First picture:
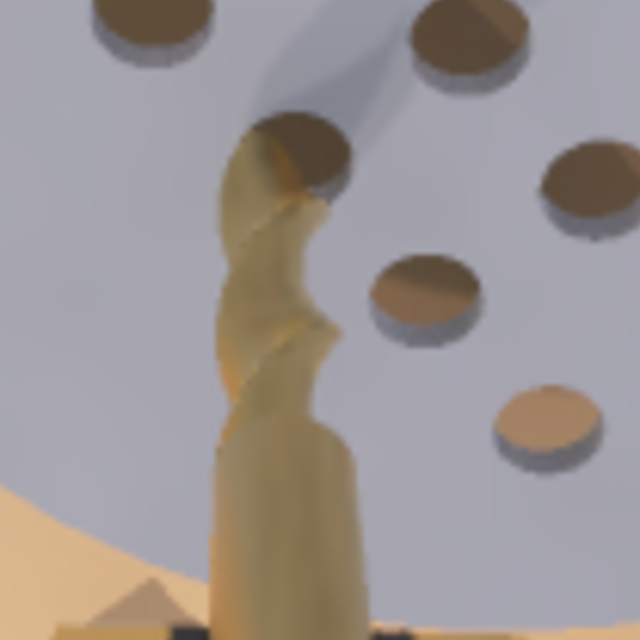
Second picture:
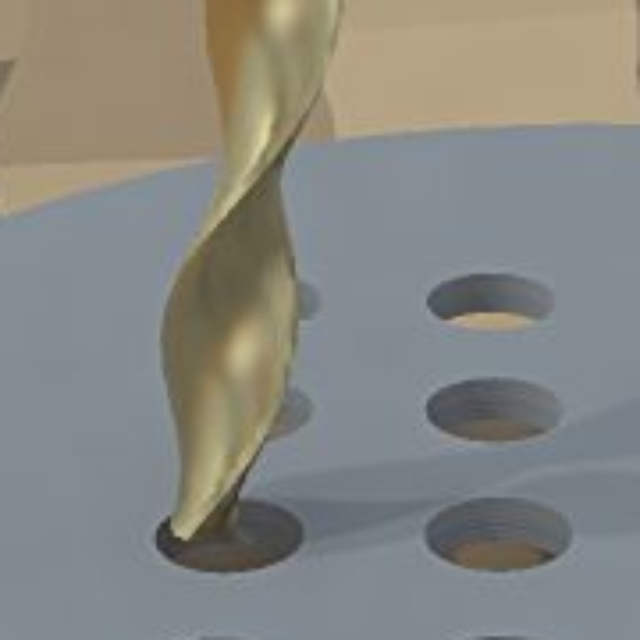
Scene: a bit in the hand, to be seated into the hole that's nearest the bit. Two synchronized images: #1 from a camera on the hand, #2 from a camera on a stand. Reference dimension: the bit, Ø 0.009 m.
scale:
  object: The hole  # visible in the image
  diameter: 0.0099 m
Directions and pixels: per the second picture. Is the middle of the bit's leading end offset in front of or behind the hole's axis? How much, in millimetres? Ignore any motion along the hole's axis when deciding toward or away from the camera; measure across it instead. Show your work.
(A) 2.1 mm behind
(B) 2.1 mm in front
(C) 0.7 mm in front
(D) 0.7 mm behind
The second picture: leading end at (204, 517), hole at (229, 535)
The first picture: leading end at (273, 176), hole at (294, 163)
Let g be the gap along the axis, d the offset away from the second picture's camera, and s the offset to the right in the second picture
s ≈ -1.6 mm
In the second picture it looks 1.2 mm out along the axis: 0.87 g + 0.49 d = 1.2
In the first picture it looks 1.0 mm out along the axis: 0.55 g - 0.61 d - 0.57 s = 1.0
Solving: g = 1.0 mm, d = 0.7 mm
=> D
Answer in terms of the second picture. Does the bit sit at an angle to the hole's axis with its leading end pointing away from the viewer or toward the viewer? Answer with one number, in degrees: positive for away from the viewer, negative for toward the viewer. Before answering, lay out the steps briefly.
If it were straight, the bit would be seen about 61° from end-on
It's seen about 69° from end-on
Its rear end leans 69 - 61 = 8° away from the viewer, so its leading end points toward the viewer
=> -8
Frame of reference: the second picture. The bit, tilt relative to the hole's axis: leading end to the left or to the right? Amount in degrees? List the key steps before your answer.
Leading end at (204, 517)
30 mm back along its center line: (263, 81)
If it were straight, that would be at (190, 98)
The difference has a component of 73.4 px to the right
At about 15.7 px/mm, that's 73.4 / 15.7 = 4.7 mm
Its rear end leans asin(4.7 / 30) = 9° that way, so its leading end points to the left
=> left, 9°
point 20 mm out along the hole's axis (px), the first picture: (295, 311)
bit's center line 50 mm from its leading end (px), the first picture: (284, 471)
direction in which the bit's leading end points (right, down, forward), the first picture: [0.01, -0.35, 0.94]
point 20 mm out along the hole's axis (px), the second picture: (221, 260)
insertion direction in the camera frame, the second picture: [0.00, 0.94, 0.35]
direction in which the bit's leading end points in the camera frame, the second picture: [-0.14, 0.97, 0.20]
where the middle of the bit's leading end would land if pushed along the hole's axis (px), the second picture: (204, 530)
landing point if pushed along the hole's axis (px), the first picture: (273, 169)
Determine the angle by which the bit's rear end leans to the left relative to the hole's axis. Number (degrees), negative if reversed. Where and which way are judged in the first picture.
-1
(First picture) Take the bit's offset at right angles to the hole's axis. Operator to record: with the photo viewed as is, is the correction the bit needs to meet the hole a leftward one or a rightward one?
Rightward
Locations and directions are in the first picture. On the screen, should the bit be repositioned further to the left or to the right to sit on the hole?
It should be repositioned further to the right.
